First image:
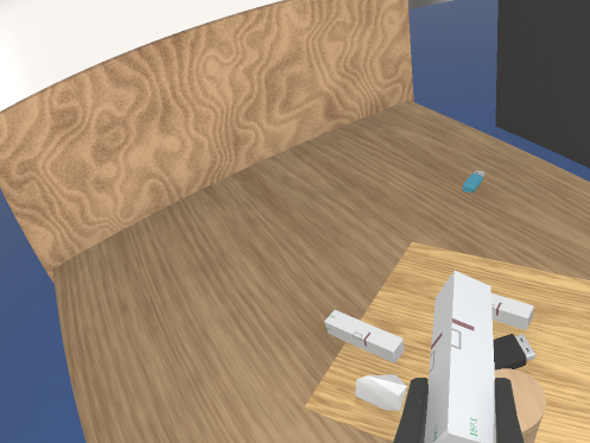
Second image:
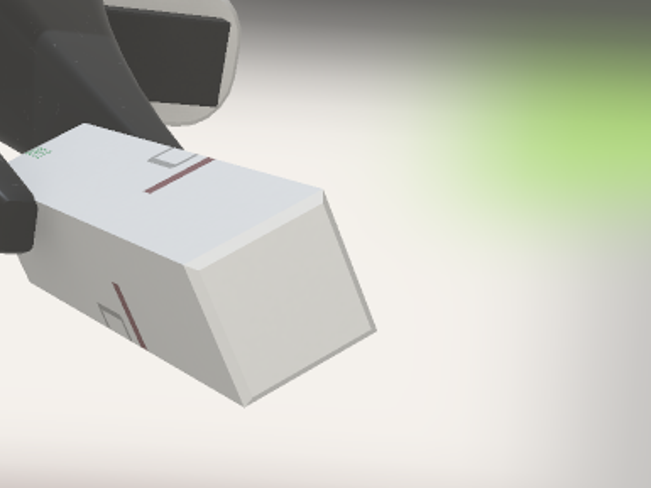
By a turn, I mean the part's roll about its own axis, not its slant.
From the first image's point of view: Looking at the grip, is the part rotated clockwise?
yes
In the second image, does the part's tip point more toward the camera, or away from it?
toward
